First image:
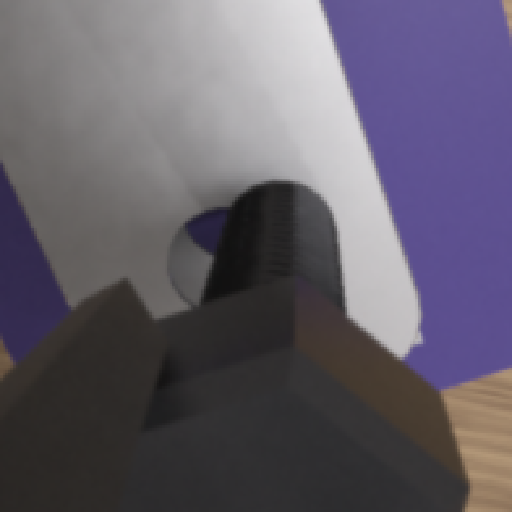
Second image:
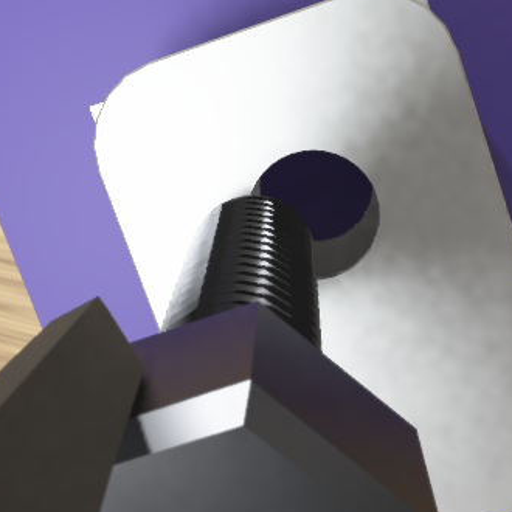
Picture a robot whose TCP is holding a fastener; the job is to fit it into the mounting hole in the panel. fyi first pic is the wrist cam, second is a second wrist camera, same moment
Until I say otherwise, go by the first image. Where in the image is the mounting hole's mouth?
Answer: [227, 263]
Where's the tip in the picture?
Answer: [280, 233]
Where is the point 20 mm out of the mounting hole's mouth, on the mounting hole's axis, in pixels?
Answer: [221, 316]
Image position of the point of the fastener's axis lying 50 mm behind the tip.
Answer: [268, 364]
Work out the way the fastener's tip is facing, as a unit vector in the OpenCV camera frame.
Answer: [0.00, -0.24, 0.97]
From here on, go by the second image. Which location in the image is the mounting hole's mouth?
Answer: [313, 215]
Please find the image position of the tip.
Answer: [253, 253]
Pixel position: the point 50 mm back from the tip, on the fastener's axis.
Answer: [234, 397]
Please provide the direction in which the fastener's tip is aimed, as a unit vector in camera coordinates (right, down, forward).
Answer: [0.00, -0.24, 0.97]
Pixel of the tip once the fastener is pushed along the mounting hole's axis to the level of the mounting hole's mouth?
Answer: [254, 251]
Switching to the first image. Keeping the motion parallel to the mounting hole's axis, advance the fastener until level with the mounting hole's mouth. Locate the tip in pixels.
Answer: [280, 231]
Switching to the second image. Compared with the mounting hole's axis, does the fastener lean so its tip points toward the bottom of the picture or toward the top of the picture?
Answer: Up
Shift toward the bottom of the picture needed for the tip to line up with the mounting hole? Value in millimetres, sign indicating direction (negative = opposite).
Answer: -5.9
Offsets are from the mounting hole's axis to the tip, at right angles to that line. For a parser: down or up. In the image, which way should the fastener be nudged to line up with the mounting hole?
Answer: up
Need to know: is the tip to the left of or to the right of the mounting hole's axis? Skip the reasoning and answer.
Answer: Left
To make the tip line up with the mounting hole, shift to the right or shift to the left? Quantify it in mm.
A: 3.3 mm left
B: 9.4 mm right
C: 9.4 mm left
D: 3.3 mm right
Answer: B
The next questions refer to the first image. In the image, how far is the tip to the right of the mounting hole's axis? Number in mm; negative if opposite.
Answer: +9.0
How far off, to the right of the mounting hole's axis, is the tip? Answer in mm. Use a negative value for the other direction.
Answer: +9.0
